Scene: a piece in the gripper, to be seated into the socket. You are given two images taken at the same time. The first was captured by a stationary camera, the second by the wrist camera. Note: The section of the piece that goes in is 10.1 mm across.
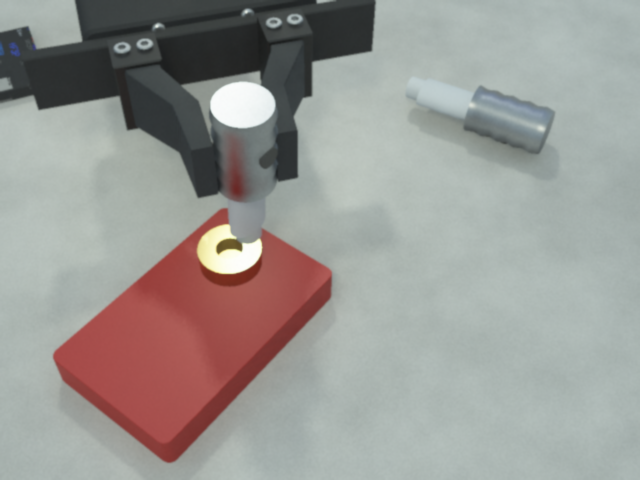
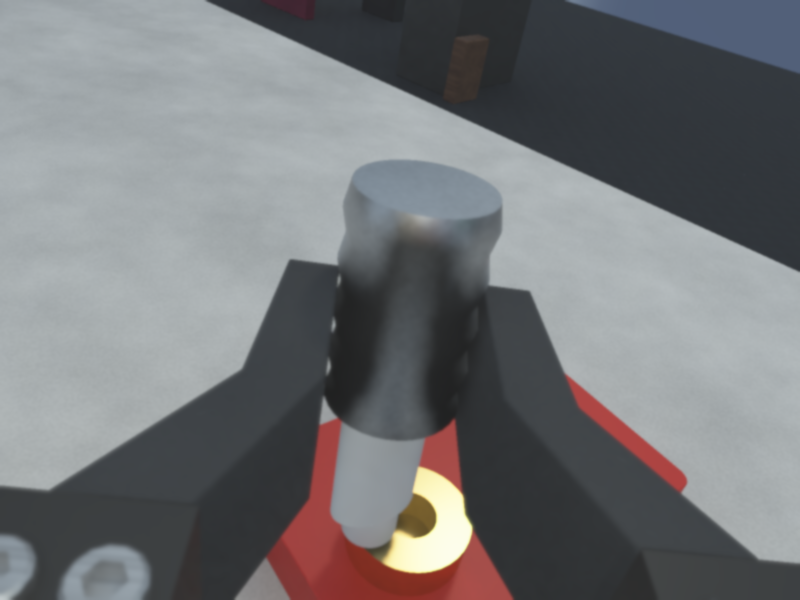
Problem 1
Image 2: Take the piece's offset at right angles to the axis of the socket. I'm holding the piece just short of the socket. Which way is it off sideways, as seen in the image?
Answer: Left.
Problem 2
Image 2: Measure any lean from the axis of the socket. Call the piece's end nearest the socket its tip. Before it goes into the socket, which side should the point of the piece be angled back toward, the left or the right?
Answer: It should be angled back toward the left.
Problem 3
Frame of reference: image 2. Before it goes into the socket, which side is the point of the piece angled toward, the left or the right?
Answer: It's angled toward the right.
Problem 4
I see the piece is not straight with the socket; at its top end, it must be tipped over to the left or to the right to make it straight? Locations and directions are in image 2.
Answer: It must be tipped to the right.
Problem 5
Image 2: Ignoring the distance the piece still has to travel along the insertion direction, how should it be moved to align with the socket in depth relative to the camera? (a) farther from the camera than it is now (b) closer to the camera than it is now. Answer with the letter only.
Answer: a
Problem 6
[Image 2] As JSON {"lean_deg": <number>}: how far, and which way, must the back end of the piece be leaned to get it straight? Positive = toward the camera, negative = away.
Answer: {"lean_deg": 4}
